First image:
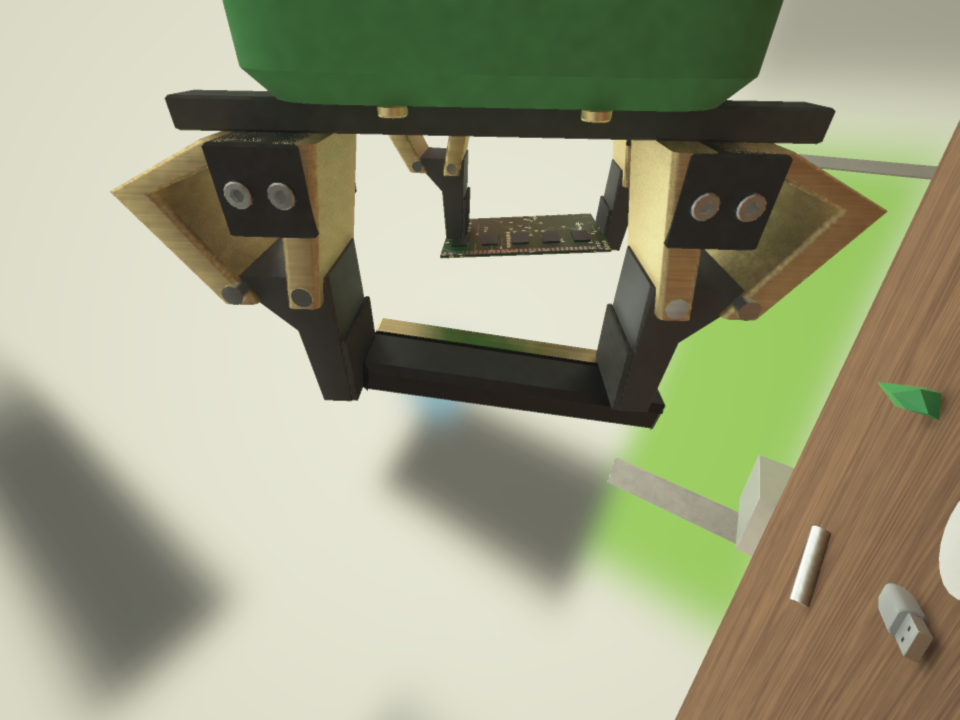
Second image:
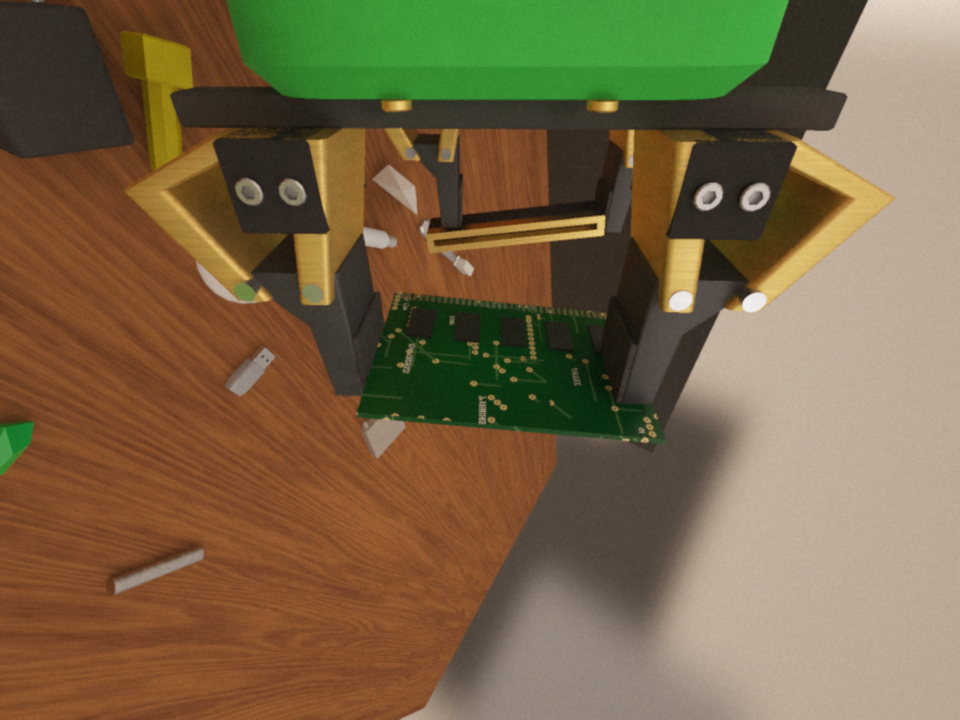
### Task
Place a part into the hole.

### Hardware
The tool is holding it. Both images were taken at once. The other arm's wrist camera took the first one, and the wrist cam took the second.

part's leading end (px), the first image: (524, 253)
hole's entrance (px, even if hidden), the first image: (511, 350)
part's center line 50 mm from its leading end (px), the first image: (520, 220)
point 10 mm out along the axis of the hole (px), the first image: (511, 332)
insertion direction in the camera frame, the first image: [-0.04, 0.59, -0.81]
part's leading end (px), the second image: (506, 304)
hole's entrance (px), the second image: (514, 235)
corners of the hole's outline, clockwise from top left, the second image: (433, 240), (597, 222), (597, 229), (434, 246)
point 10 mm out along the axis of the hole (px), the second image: (516, 243)
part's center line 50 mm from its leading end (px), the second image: (512, 413)
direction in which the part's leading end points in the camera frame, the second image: [0.02, -0.63, 0.77]
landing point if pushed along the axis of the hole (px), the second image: (499, 228)
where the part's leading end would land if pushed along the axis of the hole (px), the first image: (536, 343)

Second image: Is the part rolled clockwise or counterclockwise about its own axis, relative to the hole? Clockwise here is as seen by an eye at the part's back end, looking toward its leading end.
clockwise

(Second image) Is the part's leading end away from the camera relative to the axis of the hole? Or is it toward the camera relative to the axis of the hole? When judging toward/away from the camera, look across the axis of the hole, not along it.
toward

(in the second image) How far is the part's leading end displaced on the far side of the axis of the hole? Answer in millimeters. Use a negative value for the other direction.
-4.2

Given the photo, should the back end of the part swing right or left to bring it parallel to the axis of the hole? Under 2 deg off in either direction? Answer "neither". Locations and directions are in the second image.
neither

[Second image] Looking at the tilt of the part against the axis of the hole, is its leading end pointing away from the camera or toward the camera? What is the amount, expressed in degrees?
toward, 2 deg

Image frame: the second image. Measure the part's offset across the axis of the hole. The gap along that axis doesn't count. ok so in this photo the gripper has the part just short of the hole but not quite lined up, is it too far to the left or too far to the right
too far to the left

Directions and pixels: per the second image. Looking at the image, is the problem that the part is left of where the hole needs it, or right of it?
It's left of it.

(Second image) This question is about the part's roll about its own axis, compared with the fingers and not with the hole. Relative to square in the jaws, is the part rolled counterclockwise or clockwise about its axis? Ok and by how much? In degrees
clockwise, 6 deg

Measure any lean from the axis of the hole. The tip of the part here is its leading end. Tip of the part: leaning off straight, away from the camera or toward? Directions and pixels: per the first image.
Toward

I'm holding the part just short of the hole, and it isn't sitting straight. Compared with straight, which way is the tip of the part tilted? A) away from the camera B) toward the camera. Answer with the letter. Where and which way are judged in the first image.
B
